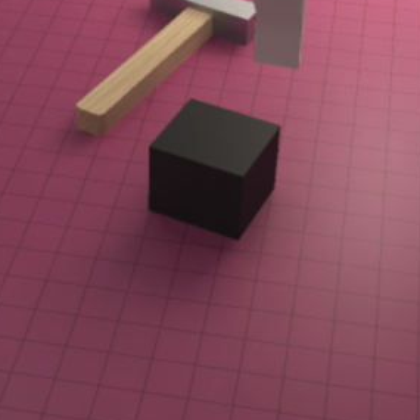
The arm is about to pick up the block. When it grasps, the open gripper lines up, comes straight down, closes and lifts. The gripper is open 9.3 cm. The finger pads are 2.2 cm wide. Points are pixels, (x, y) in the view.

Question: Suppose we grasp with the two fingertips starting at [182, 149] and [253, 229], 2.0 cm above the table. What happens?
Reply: A finger hits the block on the way in.
